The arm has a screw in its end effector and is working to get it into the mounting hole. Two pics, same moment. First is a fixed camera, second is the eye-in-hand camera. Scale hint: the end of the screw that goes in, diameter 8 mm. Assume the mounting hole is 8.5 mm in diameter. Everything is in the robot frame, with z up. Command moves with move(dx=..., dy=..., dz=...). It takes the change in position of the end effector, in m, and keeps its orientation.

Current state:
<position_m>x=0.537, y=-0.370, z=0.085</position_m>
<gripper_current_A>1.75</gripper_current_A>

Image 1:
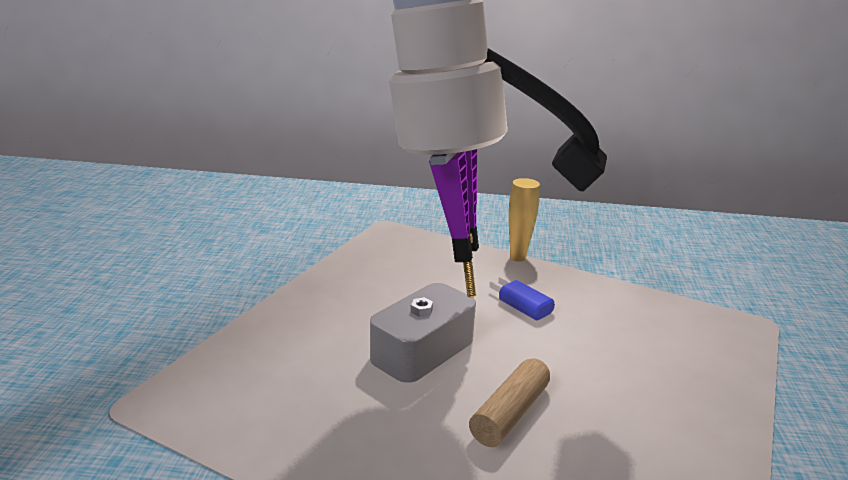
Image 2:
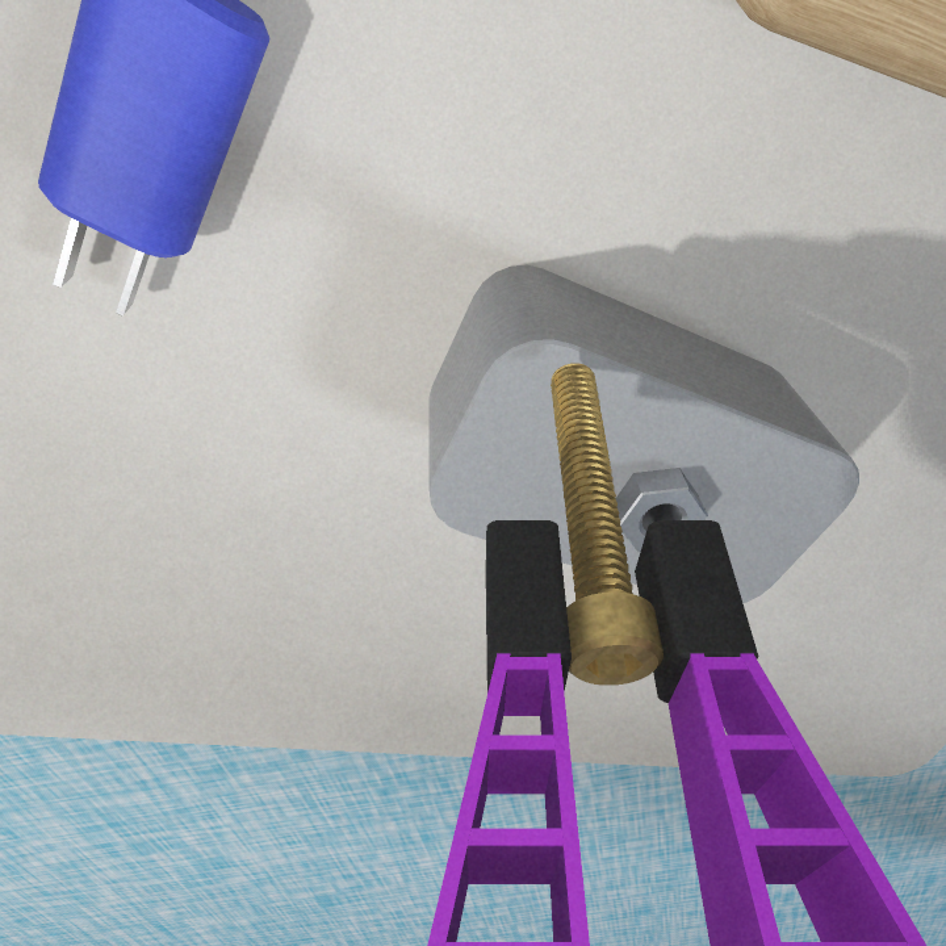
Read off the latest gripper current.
1.75 A
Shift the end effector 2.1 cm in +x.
move(dx=0.021, dy=0.000, dz=0.000)
